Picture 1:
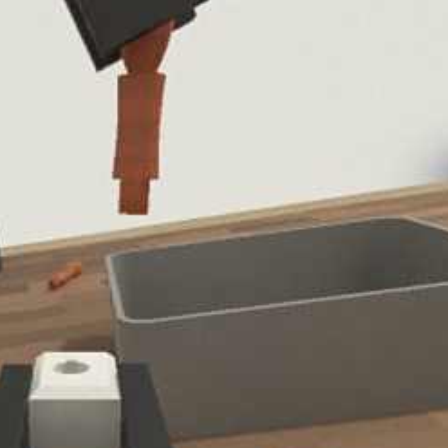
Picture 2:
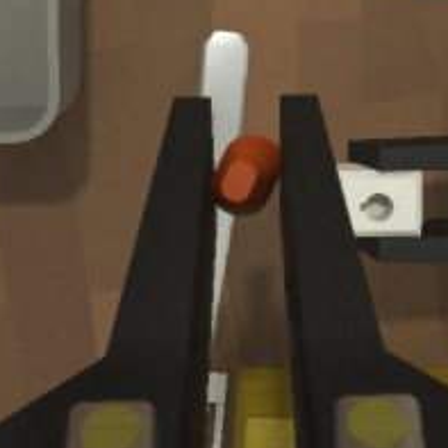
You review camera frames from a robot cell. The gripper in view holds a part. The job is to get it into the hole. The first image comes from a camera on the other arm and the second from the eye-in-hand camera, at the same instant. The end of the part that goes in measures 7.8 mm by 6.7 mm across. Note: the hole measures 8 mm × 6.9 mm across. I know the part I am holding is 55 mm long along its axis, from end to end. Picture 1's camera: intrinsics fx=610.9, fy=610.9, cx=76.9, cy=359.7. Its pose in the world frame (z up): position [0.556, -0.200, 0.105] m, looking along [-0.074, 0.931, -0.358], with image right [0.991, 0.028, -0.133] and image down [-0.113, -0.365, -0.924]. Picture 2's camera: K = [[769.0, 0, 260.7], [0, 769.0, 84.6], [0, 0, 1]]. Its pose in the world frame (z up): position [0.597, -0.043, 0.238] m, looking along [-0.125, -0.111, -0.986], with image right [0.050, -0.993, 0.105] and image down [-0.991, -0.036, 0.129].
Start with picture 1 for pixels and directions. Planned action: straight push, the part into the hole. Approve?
Not yet. Tilt the part's back end 2.7 deg left and 8.9 deg closer to the camera, pivoting on its tip. Roll it 24.3 deg counterclockwise, as seen from its back end. Shift the part 13 mm left and 31 mm closer to the camera. Then slide it straight in.

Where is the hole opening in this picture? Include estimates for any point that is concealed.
(70, 367)

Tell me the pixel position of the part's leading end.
(133, 214)

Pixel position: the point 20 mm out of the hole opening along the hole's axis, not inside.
(69, 262)

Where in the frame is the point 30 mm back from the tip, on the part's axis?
(141, 69)

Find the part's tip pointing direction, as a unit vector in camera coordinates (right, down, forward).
[-0.04, 0.98, 0.19]

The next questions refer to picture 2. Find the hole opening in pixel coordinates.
(379, 207)

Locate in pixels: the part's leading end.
(264, 161)

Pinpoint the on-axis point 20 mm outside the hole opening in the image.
(401, 223)

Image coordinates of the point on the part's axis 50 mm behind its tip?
(241, 179)

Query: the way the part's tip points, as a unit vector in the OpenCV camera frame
[0.07, 0.05, 1.00]

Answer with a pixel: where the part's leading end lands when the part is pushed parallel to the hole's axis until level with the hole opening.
(255, 150)

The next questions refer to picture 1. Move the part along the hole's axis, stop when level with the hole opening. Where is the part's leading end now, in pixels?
(130, 321)

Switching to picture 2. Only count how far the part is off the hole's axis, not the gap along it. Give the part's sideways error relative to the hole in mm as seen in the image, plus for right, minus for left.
-30 mm

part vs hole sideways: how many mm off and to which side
30 mm, left
